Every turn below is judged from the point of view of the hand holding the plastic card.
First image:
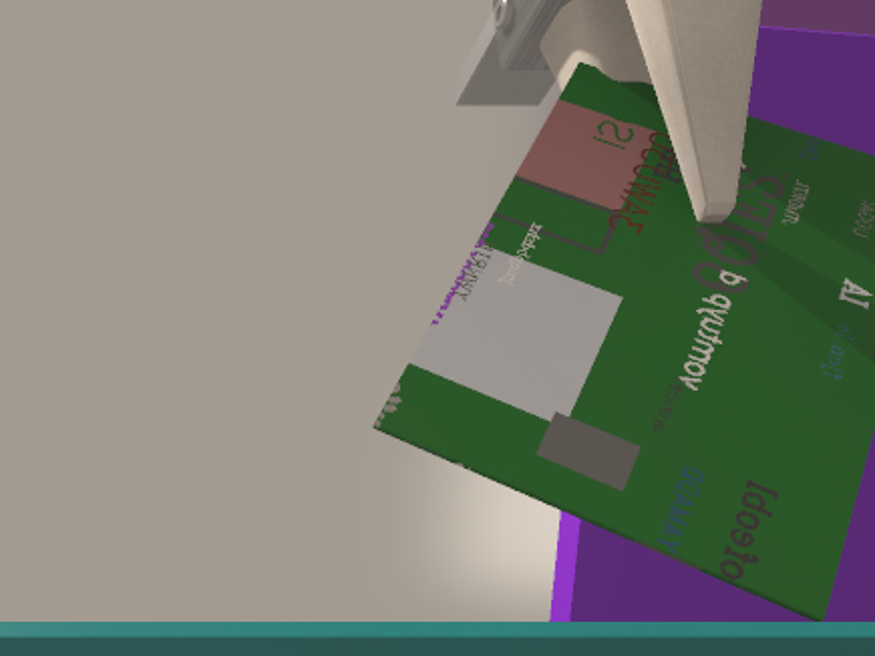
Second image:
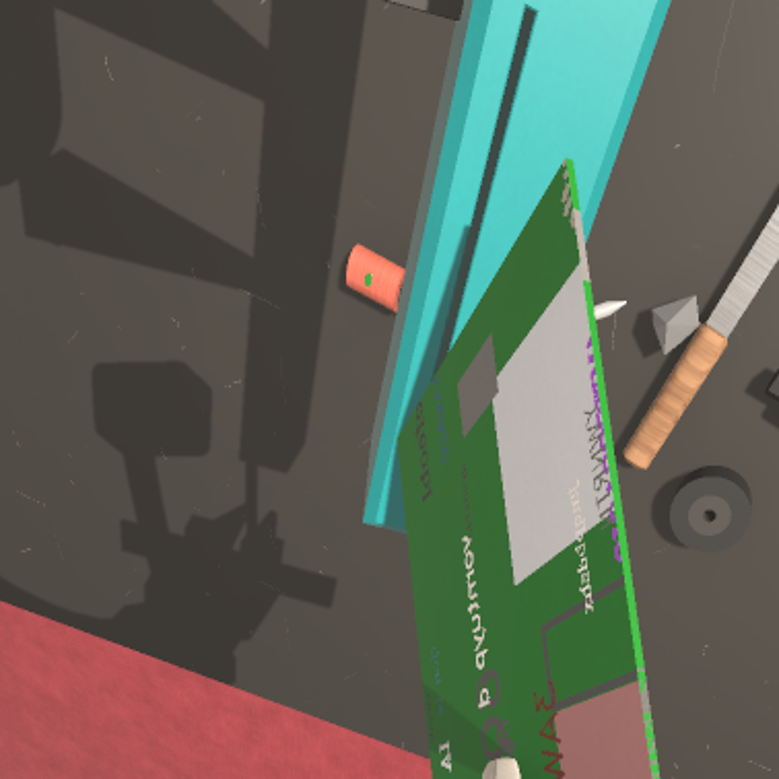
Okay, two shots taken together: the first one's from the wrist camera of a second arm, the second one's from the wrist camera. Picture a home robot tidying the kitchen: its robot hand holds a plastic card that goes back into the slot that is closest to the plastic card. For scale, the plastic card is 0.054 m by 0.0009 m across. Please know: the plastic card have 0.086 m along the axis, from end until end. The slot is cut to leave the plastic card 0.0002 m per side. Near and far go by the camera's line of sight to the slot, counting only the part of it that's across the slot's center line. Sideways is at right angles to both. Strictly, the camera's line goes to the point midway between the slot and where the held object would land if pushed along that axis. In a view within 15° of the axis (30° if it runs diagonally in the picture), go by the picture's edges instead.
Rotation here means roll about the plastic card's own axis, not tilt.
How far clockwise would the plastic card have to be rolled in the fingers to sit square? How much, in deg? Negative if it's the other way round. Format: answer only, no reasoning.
-9
